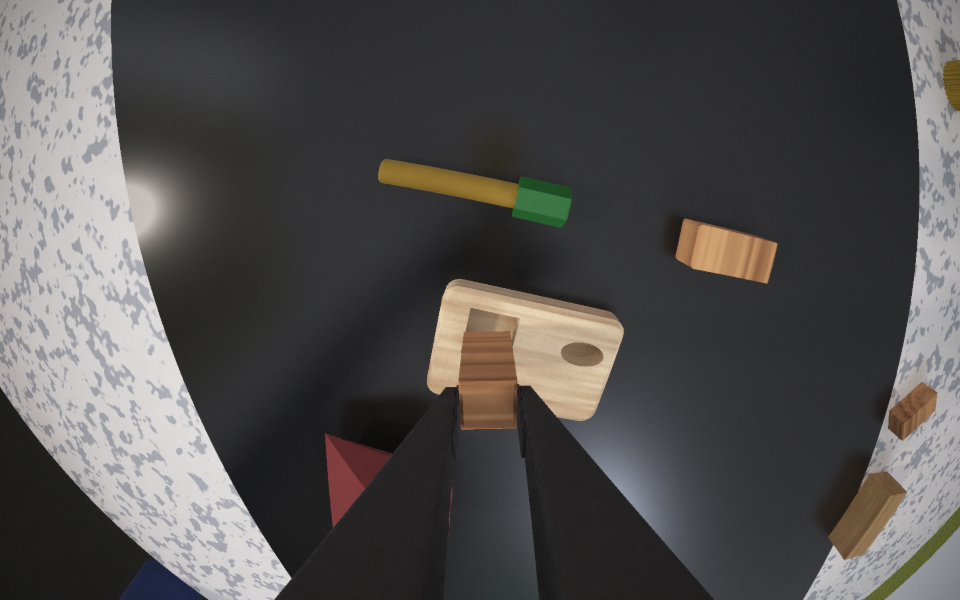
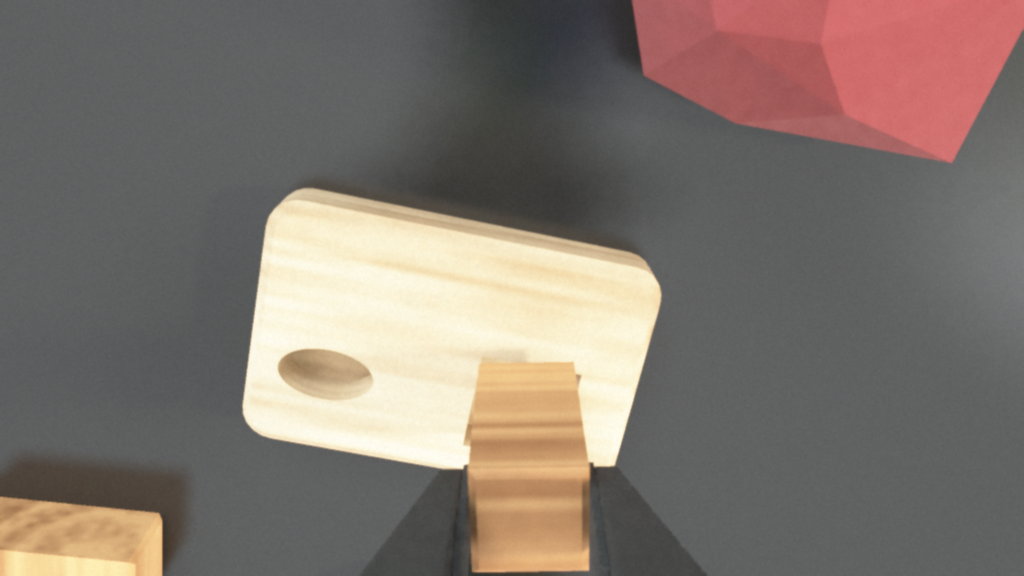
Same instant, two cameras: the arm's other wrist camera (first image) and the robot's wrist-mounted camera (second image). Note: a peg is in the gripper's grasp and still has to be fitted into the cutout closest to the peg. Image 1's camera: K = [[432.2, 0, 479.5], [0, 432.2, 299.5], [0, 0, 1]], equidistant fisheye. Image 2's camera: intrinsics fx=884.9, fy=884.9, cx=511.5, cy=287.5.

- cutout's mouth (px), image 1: (489, 335)
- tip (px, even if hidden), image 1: (487, 351)
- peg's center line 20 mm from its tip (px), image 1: (487, 378)
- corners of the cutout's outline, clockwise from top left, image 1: (470, 307), (520, 318), (508, 362), (460, 352)
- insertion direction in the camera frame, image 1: [0.03, -0.31, 0.95]
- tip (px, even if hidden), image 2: (527, 402)
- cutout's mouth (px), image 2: (521, 410)
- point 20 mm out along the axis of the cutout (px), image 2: (525, 468)
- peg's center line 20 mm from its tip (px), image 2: (528, 461)
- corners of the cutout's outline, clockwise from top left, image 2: (482, 356), (581, 374), (558, 463), (462, 445)
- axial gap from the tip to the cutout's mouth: 5 mm
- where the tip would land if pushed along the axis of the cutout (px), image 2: (526, 390)
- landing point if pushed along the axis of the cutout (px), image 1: (487, 345)

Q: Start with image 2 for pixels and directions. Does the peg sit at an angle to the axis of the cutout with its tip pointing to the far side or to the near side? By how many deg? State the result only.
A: 0°

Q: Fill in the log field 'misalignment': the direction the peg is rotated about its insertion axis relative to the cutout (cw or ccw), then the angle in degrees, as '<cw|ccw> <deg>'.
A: ccw 13

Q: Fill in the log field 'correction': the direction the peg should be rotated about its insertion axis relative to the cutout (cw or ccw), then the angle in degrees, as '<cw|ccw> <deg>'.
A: cw 13

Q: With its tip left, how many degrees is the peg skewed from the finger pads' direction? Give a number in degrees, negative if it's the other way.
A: 0

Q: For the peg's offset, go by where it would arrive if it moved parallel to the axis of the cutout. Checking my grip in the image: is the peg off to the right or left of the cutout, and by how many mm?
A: Right, 1 mm

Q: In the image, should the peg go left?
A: Yes

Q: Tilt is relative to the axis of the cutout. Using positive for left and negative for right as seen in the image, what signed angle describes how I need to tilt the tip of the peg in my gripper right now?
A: 2°

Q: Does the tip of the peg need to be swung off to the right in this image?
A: No.

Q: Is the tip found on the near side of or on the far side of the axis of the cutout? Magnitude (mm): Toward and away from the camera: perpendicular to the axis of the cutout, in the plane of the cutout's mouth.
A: near side, 4 mm

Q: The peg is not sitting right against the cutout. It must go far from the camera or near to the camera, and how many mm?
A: Far from the camera, by 4 mm.

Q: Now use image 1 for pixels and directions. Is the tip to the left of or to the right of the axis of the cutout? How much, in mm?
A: left, 1 mm

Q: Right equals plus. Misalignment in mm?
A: -1 mm
